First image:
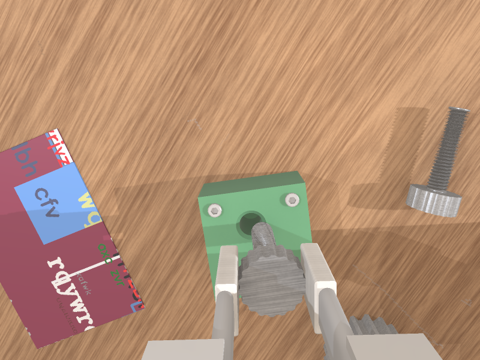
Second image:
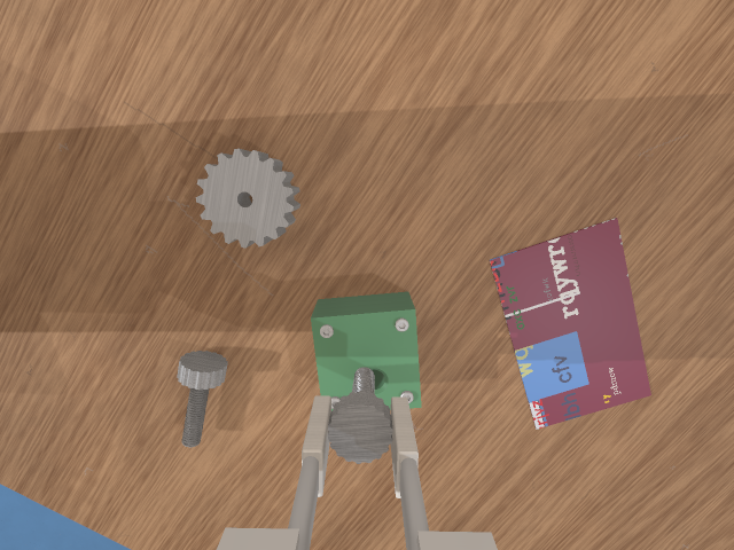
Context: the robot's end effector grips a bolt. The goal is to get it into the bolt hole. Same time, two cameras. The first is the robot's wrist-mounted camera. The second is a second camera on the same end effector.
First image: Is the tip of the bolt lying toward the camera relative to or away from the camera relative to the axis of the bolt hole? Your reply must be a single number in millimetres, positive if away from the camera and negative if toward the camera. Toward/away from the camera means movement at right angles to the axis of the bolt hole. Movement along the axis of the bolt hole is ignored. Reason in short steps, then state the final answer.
The first image: tip at (261, 231), bolt hole at (251, 225)
The second image: tip at (364, 376), bolt hole at (374, 381)
Let g be the gap along the axis, d the offset away from the first image's camera, and s the offset to the right in the first image
s ≈ 3.7 mm
In the first image it looks 2.5 mm out along the axis: 0.3 g + 0.95 d - 0.04 s = 2.5
In the second image it looks -2.1 mm out along the axis: 0.48 g - 0.88 d - 0.02 s = -2.1
Solving: g = 0.6 mm, d = 2.6 mm
=> 2.6
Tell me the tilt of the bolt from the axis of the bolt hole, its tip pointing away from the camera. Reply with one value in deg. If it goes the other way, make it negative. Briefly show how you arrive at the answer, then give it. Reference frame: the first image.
Tip at (261, 231)
30 mm back along its center line: (269, 269)
If it were straight, that would be at (265, 263)
The difference has a component of 6.5 px away from the camera
At about 3.13 px/mm, that's 6.5 / 3.13 = 2.1 mm
Its back end leans asin(2.1 / 30) = 4° that way, so its tip points toward the camera
=> -4
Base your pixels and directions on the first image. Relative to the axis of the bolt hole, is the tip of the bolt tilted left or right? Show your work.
Tip at (261, 231)
30 mm back along its center line: (269, 269)
If it were straight, that would be at (265, 263)
The difference has a component of 3.0 px right
At about 3.33 px/mm, that's 3.0 / 3.33 = 0.9 mm
Its back end leans asin(0.9 / 30) = 2° that way, so its tip points left
=> left
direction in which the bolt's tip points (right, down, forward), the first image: [-0.02, -0.26, 0.96]
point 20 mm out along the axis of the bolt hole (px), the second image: (375, 410)
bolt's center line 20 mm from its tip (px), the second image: (362, 400)
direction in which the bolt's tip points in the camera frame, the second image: [0.03, -0.18, 0.98]
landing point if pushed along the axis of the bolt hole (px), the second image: (364, 375)
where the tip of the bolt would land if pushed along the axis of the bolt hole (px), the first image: (261, 231)
